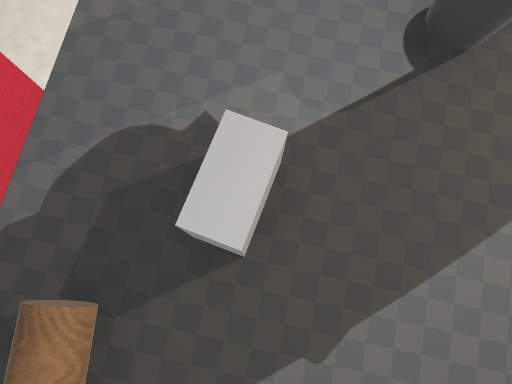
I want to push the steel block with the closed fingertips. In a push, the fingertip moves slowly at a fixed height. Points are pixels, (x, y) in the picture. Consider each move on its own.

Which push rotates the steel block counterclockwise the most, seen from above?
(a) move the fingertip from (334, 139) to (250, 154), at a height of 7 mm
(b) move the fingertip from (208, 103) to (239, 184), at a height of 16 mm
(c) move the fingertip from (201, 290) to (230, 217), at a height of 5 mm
(a)

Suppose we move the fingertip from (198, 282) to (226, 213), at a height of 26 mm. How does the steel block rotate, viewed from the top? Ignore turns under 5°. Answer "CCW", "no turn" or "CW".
no turn

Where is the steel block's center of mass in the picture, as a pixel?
(235, 189)

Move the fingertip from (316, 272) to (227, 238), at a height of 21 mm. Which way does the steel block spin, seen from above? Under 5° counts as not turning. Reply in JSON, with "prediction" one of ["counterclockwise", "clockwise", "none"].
{"prediction": "clockwise"}

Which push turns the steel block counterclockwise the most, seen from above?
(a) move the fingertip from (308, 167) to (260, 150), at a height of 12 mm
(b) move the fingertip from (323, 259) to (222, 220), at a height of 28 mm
(a)

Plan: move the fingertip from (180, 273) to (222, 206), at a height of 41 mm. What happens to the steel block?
It slides along with almost no turn.
